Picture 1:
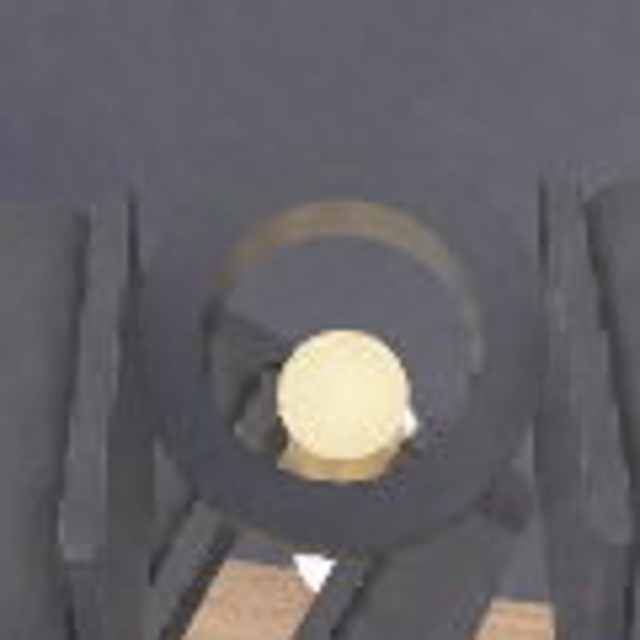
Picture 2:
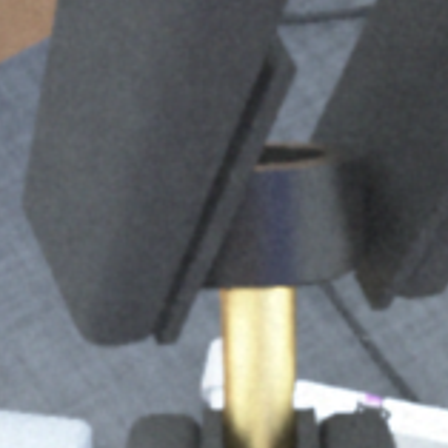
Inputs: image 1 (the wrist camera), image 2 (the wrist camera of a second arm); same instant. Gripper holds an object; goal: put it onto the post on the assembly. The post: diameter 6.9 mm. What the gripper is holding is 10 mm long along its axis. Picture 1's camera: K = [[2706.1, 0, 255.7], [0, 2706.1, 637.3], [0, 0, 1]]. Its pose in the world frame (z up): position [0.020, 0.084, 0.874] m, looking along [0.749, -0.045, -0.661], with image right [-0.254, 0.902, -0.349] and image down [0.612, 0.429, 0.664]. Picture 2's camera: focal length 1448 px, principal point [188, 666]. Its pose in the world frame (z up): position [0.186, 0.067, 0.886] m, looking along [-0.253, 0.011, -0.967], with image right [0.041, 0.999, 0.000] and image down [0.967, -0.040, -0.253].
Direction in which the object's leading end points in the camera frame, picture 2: [0.03, 0.90, 0.44]
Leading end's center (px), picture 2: [249, 267]
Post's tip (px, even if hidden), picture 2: [258, 273]
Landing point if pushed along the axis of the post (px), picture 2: [249, 271]
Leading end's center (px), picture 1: [341, 366]
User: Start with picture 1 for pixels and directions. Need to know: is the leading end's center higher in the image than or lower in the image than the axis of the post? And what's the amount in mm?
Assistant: 1.5 mm higher
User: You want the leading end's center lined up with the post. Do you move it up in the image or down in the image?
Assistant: Down
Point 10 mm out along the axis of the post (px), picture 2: [256, 157]
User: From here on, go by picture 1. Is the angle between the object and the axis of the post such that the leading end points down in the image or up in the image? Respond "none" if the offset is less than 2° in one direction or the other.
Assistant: none
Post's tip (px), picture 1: [343, 395]
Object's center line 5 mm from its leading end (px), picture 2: [248, 210]
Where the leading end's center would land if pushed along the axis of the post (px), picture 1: [341, 366]
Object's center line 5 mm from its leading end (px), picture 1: [341, 353]
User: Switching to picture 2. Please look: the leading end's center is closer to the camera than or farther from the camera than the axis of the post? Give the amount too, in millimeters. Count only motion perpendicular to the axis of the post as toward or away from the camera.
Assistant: 1.3 mm farther
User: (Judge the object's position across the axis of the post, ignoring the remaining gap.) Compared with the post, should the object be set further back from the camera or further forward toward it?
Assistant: Further forward
